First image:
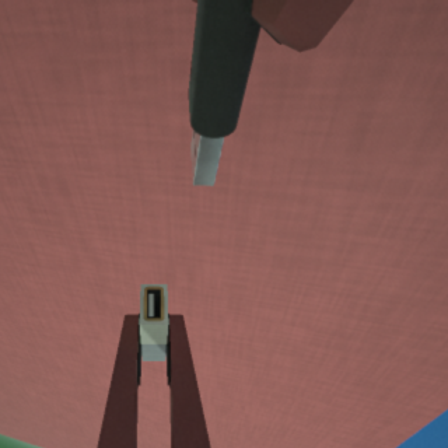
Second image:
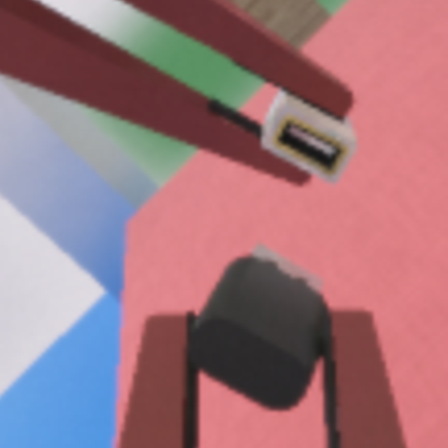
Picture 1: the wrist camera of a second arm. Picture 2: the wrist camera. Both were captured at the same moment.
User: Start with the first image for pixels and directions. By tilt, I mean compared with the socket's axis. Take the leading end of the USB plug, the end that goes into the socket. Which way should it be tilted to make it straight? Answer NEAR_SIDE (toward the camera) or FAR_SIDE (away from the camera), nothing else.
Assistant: NEAR_SIDE

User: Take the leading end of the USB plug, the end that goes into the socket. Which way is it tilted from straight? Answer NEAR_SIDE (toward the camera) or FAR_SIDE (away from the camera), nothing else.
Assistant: FAR_SIDE

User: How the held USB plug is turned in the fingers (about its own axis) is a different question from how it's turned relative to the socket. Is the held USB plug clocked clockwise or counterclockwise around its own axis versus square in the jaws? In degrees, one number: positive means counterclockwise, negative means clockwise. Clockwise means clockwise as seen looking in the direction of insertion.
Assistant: -30.0

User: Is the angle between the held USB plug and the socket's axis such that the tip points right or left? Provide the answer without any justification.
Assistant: left

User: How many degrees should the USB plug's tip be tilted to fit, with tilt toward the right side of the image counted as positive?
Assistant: 1.6°

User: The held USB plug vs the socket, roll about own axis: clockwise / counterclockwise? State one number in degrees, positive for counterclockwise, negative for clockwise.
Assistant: -0.4

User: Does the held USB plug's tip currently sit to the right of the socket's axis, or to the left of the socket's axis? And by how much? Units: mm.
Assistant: 10 mm right

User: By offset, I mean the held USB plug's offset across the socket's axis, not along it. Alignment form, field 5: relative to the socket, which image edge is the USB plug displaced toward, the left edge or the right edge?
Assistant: Right edge

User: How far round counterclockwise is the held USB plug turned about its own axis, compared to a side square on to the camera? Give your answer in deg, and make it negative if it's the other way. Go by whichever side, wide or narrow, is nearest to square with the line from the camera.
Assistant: 9.6
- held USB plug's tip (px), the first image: (201, 166)
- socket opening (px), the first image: (153, 303)
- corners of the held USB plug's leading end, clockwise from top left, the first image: (190, 147), (210, 147), (214, 186), (192, 186)
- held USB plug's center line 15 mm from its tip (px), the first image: (214, 93)
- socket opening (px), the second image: (309, 145)
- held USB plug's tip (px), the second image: (284, 272)
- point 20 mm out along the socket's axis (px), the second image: (311, 169)
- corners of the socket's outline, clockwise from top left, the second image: (288, 119), (342, 149), (330, 170), (276, 140)
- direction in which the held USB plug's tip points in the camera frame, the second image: [0.12, -0.36, 0.93]
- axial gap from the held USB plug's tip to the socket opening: 49 mm
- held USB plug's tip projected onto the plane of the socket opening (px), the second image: (286, 191)
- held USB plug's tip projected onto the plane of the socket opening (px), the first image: (184, 302)

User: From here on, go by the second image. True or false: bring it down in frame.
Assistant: False

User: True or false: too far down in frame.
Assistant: True
